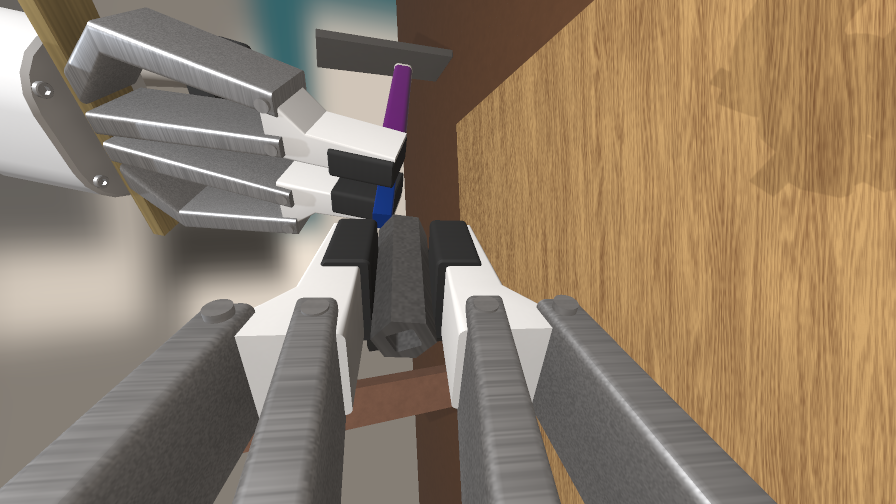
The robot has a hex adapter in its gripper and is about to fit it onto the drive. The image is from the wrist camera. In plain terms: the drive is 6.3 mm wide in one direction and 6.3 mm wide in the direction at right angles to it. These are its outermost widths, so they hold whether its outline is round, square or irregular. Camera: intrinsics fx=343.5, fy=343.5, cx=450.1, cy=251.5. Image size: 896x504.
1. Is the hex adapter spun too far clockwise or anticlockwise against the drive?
anticlockwise
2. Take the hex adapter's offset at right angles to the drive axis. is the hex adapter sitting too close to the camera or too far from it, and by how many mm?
too close to the camera, 3.0 mm
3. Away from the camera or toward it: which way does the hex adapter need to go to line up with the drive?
away
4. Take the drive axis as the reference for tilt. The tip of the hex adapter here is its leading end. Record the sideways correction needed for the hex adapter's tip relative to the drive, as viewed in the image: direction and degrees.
Right, 3°
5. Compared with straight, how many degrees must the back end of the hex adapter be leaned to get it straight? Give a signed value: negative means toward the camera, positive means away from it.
+5°
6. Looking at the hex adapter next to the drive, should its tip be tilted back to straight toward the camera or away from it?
Its tip should be tilted back toward the camera.
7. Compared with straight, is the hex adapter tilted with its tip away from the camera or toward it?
It's tilted with its tip away from the camera.
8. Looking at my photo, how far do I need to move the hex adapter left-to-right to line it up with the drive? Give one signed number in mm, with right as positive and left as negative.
-7.2 mm
